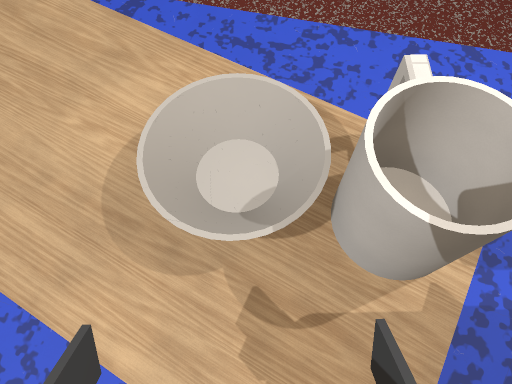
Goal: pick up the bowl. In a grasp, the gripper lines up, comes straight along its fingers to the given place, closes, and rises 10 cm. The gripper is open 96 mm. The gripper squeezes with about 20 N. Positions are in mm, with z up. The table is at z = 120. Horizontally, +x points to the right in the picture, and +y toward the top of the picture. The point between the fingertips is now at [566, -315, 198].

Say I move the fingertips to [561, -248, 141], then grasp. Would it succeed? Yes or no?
No

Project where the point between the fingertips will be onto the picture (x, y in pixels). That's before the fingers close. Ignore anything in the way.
[235, 222]

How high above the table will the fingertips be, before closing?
21 mm

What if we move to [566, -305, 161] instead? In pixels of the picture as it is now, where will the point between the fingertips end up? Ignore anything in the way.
[240, 323]

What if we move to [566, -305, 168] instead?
[239, 320]
